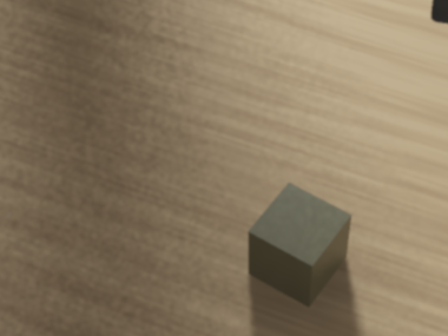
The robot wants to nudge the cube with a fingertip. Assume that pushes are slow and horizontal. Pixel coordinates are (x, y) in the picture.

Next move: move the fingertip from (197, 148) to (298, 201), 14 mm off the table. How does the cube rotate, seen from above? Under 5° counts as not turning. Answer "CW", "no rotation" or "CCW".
CW
